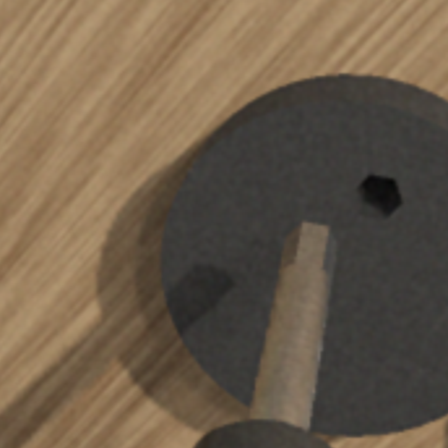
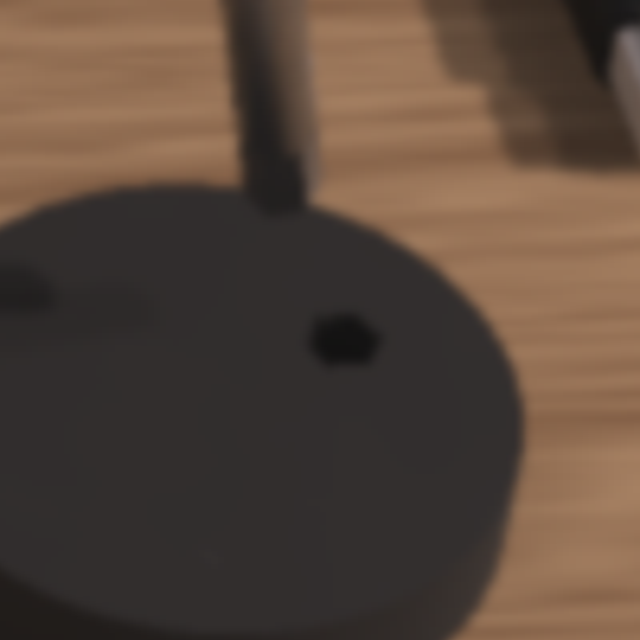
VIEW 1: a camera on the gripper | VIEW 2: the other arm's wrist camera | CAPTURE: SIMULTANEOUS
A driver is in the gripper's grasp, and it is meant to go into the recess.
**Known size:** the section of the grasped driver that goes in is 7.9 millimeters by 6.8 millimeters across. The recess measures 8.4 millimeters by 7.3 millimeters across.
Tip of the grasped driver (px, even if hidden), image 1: [312, 239]
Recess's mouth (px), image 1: [377, 197]
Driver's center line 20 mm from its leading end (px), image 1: [295, 331]
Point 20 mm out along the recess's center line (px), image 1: [367, 252]
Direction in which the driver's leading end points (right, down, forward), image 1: [0.18, -0.69, 0.70]
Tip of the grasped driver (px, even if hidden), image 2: [283, 189]
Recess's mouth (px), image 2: [341, 340]
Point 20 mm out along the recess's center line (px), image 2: [363, 190]
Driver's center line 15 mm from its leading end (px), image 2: [272, 93]
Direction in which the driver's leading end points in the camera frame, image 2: [0.22, 0.61, 0.76]
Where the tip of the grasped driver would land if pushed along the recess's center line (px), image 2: [269, 301]
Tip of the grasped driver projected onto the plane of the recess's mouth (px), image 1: [323, 198]

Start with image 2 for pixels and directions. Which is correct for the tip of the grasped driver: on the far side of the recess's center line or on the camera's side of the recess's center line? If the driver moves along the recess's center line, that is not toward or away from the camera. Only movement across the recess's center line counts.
Far side

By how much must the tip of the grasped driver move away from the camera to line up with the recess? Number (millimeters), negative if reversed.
-4.1

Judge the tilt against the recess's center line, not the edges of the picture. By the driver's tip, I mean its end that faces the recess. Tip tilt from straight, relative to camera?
12° away from the camera.

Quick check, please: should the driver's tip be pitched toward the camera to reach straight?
Yes

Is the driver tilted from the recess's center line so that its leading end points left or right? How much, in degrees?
8 degrees right

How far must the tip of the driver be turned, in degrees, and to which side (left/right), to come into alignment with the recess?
8 degrees, left

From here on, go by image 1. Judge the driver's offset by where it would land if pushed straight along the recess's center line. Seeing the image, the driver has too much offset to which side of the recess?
The left

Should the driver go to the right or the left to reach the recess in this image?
The right
